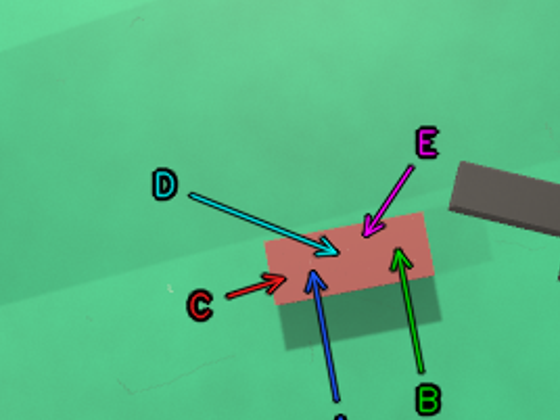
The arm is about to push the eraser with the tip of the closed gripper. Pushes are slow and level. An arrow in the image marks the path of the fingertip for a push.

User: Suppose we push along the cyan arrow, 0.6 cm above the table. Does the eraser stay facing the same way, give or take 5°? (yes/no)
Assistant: no
